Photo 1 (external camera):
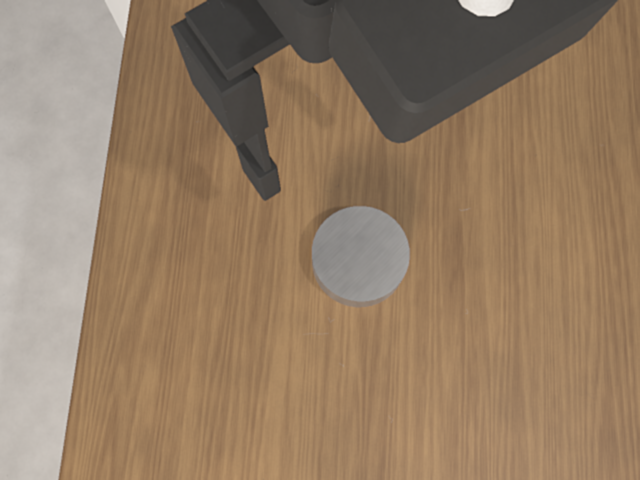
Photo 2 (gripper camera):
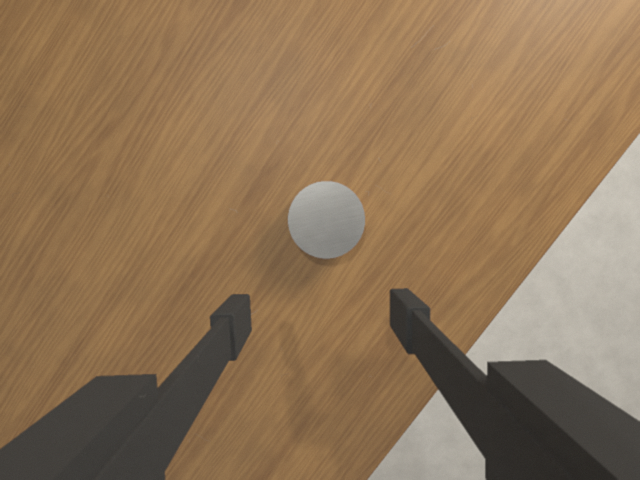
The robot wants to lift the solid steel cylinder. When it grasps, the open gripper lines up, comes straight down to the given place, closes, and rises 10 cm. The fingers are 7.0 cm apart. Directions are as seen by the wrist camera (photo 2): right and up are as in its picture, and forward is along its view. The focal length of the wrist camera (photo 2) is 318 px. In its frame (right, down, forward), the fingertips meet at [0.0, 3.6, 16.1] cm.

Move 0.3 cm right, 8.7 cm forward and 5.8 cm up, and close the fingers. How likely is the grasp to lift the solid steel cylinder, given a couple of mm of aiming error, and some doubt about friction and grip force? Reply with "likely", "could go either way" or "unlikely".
likely

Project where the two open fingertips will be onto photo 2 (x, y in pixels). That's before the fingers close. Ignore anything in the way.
[279, 213] and [368, 210]

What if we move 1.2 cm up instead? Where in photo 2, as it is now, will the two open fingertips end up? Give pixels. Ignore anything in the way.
[251, 290] and [389, 285]

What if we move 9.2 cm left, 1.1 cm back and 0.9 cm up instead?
[51, 300] and [200, 295]

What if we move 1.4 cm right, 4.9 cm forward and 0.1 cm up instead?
[288, 294] and [393, 290]

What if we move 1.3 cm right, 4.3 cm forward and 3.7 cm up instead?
[286, 240] and [395, 236]

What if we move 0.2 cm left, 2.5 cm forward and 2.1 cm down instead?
[257, 340] and [376, 335]

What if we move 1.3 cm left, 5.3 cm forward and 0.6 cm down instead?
[248, 303] and [352, 300]

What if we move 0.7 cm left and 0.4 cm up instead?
[237, 305] and [375, 300]
